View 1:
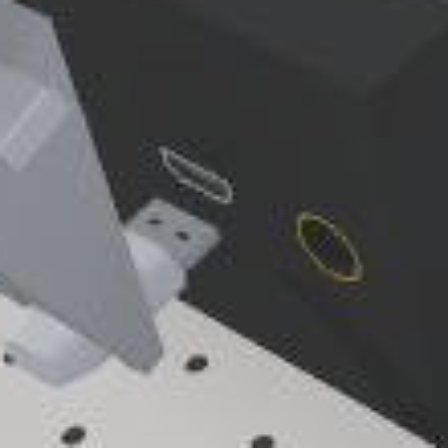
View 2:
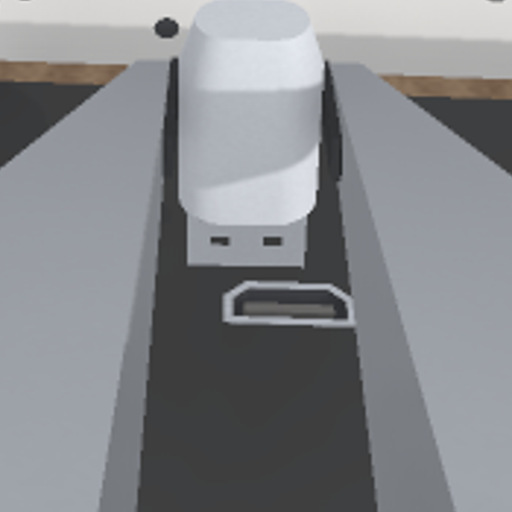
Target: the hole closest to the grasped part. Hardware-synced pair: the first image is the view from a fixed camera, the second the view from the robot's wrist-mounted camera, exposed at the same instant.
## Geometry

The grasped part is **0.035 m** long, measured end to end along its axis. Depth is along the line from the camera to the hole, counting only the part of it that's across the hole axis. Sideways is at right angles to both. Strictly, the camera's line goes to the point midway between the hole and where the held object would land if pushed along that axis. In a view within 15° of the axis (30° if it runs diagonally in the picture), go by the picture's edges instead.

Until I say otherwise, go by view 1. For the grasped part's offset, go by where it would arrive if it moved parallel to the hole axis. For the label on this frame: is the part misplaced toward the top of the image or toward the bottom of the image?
Bottom

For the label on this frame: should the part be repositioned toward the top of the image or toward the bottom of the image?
Top

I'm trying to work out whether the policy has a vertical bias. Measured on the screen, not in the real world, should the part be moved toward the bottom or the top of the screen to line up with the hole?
Top

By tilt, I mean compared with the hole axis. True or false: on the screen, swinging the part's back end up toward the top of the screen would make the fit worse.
False

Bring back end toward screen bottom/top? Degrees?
Toward screen top, 1.7°

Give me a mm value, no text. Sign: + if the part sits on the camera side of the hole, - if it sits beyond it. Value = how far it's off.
3

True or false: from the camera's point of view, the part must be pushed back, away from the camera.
True
